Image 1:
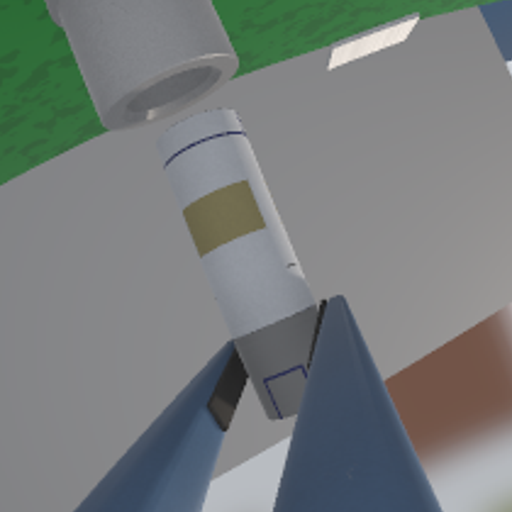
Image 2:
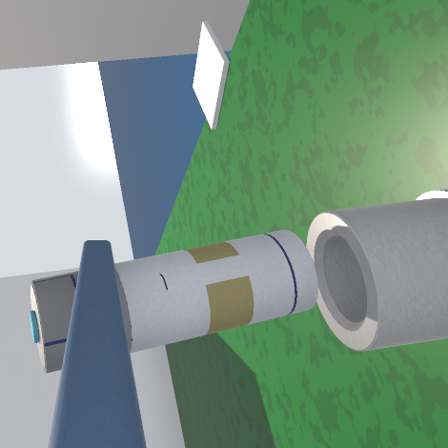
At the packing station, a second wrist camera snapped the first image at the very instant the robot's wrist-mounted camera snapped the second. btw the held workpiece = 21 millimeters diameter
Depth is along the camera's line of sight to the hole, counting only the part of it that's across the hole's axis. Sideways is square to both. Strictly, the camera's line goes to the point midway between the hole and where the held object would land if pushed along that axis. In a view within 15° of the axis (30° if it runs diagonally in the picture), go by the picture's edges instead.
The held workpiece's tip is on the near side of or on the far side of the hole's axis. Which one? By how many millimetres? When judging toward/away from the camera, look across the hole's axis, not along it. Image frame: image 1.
5 mm to the far side

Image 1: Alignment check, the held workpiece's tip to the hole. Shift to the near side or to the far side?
Near side

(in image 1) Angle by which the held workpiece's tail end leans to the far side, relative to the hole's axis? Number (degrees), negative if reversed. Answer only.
-6

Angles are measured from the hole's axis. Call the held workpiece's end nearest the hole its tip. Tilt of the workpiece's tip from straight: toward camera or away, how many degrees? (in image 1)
Away, 6°

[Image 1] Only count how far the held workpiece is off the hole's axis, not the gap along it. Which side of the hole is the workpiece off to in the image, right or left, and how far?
Right, 2 mm

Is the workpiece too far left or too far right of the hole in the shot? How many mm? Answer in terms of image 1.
Right, 2 mm
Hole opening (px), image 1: (171, 94)
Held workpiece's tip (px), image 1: (196, 129)
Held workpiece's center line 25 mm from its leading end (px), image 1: (233, 223)
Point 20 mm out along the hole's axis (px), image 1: (205, 169)
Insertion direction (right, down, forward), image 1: [-0.42, -0.89, -0.20]
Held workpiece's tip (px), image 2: (295, 269)
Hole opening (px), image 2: (338, 279)
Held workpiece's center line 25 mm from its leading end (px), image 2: (209, 287)
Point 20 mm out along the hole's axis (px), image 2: (265, 289)
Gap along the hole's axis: 9 mm
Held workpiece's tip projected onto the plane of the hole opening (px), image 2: (327, 264)
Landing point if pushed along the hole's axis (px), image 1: (181, 96)

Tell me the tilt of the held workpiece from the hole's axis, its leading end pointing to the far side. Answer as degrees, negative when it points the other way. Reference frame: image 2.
6

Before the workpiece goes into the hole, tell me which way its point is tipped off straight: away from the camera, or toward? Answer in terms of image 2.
Away
